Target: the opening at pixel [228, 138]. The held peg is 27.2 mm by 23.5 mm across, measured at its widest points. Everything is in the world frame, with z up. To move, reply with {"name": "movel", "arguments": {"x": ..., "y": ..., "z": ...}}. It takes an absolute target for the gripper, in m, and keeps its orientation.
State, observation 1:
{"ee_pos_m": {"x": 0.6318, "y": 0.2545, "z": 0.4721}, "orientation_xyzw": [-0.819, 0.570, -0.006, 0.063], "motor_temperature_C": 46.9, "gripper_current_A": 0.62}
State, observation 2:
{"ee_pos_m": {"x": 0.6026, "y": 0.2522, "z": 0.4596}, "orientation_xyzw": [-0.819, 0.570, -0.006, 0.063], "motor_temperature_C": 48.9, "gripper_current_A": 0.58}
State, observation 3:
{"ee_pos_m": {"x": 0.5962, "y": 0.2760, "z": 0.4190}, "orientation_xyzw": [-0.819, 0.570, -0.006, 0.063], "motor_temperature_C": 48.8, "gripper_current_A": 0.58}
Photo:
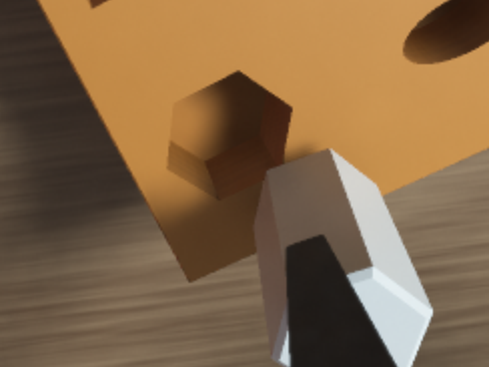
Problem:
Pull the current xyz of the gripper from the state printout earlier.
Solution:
{"x": 0.5962, "y": 0.2760, "z": 0.4190}
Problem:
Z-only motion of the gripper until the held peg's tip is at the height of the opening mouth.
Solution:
{"name": "movel", "arguments": {"x": 0.5962, "y": 0.2760, "z": 0.4160}}
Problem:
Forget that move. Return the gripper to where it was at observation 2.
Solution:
{"name": "movel", "arguments": {"x": 0.6026, "y": 0.2522, "z": 0.4596}}
